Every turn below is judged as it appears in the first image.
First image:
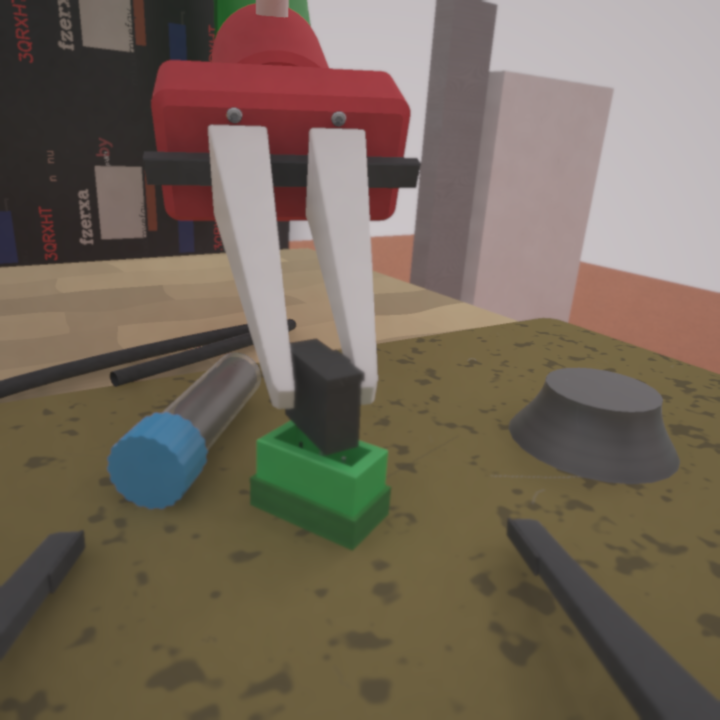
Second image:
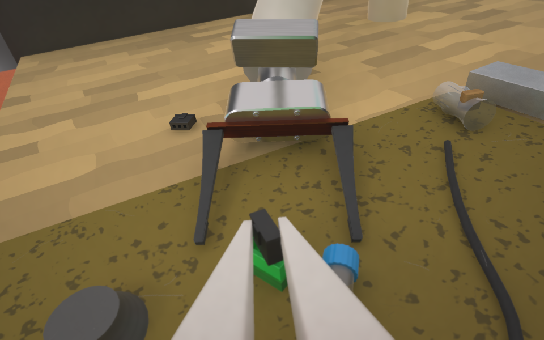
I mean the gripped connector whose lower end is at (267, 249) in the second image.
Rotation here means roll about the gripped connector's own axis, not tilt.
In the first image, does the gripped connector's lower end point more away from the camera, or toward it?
away
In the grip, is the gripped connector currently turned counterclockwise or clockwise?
counterclockwise
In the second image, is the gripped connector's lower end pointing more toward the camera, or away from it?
away
